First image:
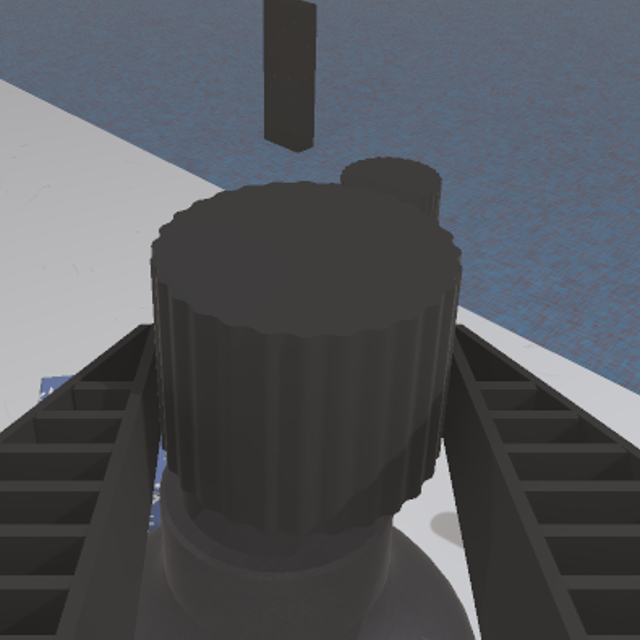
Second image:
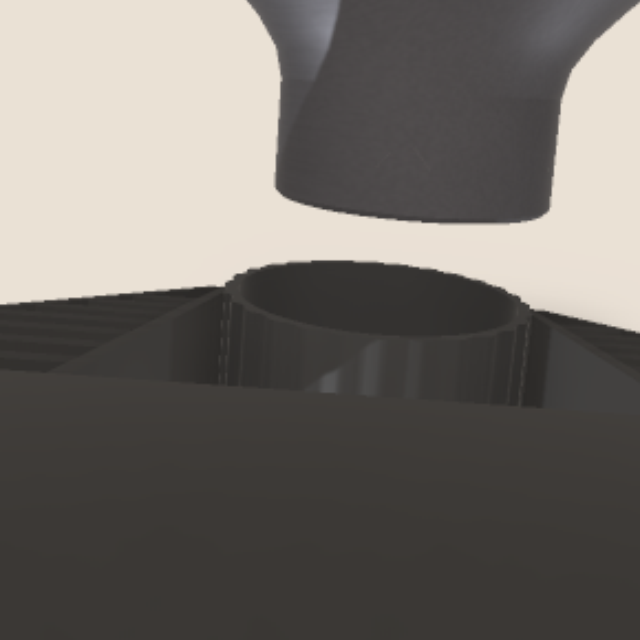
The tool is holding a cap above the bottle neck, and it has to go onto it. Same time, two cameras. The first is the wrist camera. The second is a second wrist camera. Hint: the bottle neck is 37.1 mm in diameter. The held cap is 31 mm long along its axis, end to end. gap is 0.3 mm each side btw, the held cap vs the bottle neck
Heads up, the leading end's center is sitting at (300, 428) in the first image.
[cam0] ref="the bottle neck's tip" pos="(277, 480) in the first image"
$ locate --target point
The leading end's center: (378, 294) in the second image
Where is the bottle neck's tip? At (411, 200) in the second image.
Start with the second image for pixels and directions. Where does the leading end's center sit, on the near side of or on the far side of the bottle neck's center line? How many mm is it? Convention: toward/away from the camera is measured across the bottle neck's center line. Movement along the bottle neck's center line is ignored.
3 mm to the near side
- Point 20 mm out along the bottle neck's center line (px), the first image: (277, 379)
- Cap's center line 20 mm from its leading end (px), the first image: (303, 316)
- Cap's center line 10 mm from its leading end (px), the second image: (372, 364)
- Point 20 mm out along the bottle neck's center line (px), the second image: (399, 341)
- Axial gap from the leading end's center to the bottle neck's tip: 13 mm
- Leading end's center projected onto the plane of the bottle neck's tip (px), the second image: (386, 200)
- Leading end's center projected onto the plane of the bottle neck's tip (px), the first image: (299, 492)
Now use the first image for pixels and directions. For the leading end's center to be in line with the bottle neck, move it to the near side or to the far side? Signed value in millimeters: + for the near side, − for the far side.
-2
